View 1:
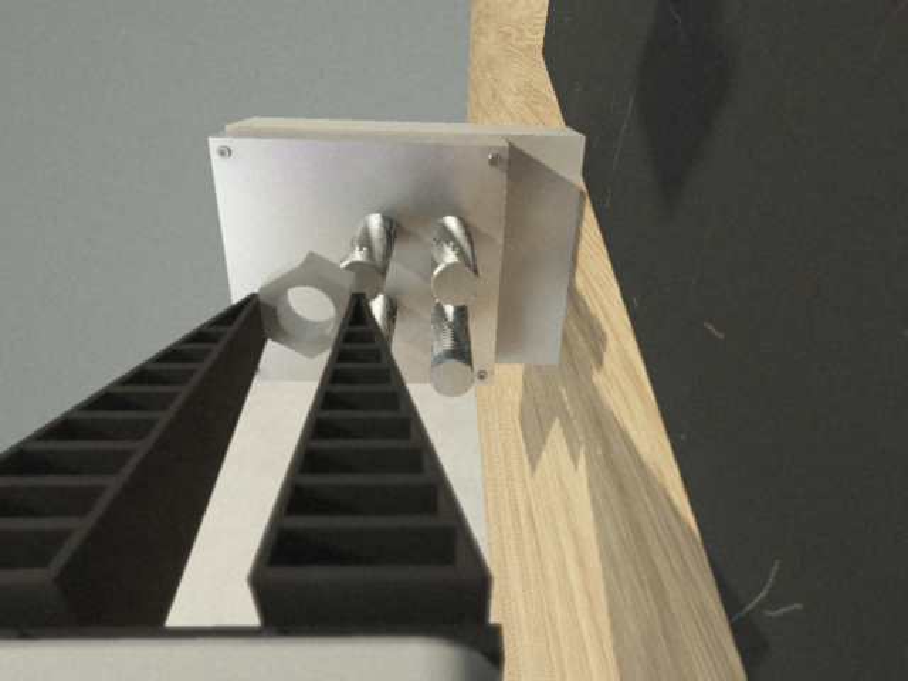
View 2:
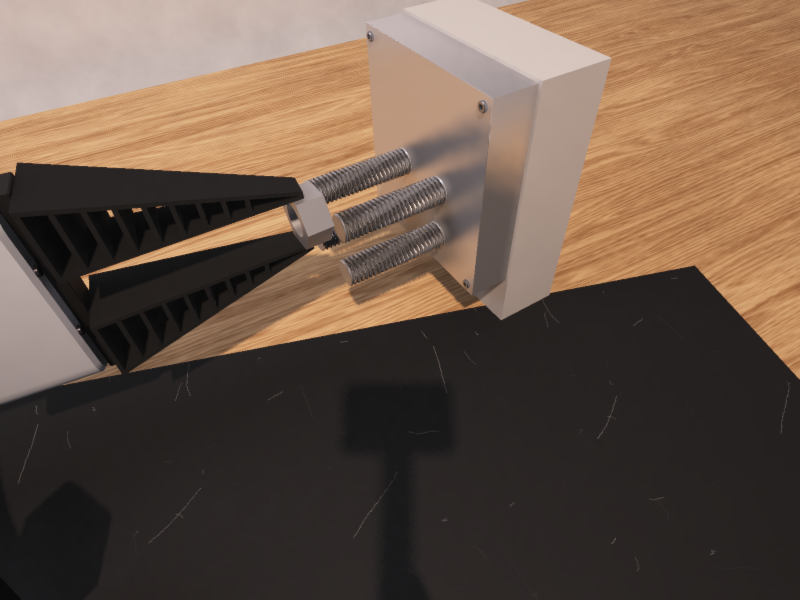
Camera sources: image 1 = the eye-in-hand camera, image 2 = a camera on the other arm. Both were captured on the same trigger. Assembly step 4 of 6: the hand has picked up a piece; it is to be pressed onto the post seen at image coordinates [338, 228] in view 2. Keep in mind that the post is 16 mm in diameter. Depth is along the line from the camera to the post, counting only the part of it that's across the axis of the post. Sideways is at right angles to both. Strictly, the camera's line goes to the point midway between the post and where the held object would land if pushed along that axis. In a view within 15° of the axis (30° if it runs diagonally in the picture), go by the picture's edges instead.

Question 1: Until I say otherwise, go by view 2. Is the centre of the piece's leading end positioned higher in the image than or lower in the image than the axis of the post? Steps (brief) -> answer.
Leading end at (320, 210), post at (338, 228)
Gap along the axis ≈ 6.9 mm
Pushed straight on, it lands at (333, 205)
Its miss has a component of 23.5 px toward the top of the picture
Scale that way ≈ 2.08 px/mm
Offset = 23.5 / 2.08 = 11.3 mm
Answer: Higher
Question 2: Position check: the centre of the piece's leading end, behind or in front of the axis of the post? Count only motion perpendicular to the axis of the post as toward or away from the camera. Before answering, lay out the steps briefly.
View 2: leading end at (320, 210), post at (338, 228)
View 1: leading end at (315, 296), post at (359, 282)
Let g be the gap along the axis, d the offset away from view 2's camera, and s the offset downward in view 2
s ≈ -11.3 mm
In view 2 it looks 4.7 mm out along the axis: 0.96 g + 0.29 d + 0.01 s = 4.7
In view 1 it looks -11.0 mm across the axis (right is positive): 0.87 d + 0.49 s = -11.0
Solving: g = 6.9 mm, d = -6.3 mm
Answer: In front
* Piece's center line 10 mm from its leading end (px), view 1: (308, 308)
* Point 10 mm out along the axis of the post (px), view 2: (320, 235)
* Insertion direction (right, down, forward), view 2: [0.85, -0.40, 0.34]
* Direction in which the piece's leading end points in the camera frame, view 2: [0.85, -0.41, 0.34]
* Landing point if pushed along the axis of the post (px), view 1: (319, 288)
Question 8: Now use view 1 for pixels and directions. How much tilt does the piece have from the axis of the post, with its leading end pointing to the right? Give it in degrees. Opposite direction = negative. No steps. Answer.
0
